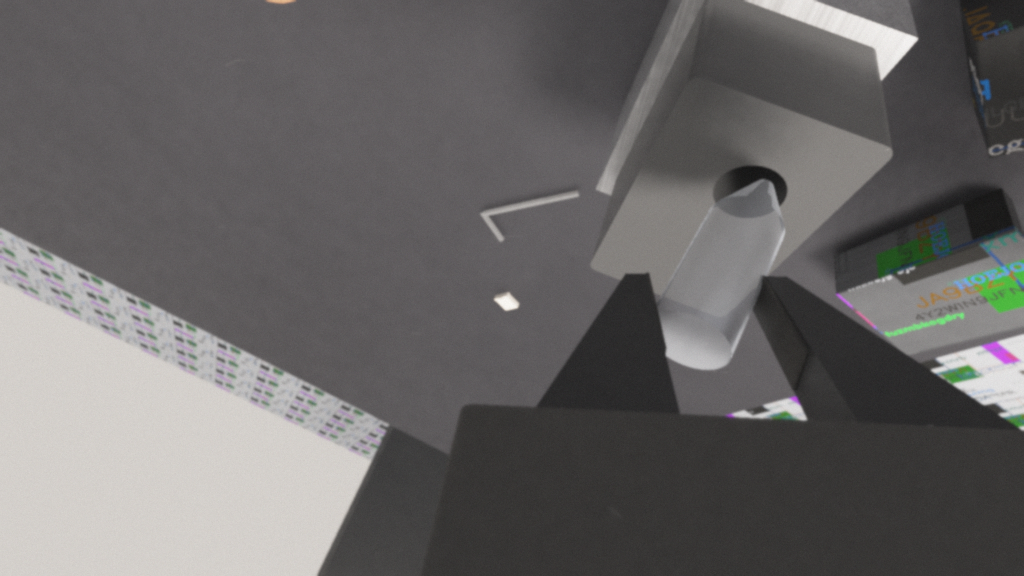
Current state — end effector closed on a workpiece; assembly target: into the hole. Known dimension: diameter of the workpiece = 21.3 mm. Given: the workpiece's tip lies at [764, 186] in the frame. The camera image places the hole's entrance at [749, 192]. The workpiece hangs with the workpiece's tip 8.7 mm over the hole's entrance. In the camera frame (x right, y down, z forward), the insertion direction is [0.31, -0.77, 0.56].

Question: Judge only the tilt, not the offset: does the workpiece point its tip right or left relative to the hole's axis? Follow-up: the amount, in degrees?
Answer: Right, 13.8°

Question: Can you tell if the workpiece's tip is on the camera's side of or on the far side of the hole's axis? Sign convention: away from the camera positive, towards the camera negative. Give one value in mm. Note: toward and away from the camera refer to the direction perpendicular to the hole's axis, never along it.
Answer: -10

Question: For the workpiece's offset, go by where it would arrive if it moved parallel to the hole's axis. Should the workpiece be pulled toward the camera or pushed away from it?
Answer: pushed

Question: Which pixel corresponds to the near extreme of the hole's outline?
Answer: [750, 165]

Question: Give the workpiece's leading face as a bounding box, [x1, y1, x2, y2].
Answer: [754, 179, 773, 193]

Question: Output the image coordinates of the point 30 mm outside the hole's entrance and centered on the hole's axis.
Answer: [743, 259]

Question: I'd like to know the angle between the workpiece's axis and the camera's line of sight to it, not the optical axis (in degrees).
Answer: 38.5°

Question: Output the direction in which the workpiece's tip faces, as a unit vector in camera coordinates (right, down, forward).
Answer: [0.53, -0.69, 0.49]

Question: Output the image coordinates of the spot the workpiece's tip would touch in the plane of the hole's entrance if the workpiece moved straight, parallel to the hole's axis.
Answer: [765, 168]

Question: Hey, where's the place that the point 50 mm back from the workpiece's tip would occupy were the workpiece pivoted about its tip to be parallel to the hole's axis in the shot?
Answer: [756, 317]
